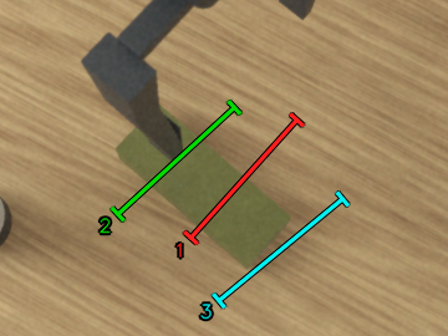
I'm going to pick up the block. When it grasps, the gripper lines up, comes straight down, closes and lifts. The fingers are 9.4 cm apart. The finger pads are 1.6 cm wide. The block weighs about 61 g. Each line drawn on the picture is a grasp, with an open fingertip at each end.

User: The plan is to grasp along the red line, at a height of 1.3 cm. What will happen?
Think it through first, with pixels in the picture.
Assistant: Open fingertips: (190, 237) and (296, 119)
Way in: clear.
The fingers overlap it by 0.6 cm from their tips.
Width at the pads: 3.8 cm
Once gripped, the pads press on it about 5° from head-on.
Weight: about 61 g
Center of mass: (202, 186), 1.5 cm horizontally from the middle of where it's gripped
The pads can hold that.
Answer: It's held firmly, and lifts cleanly.
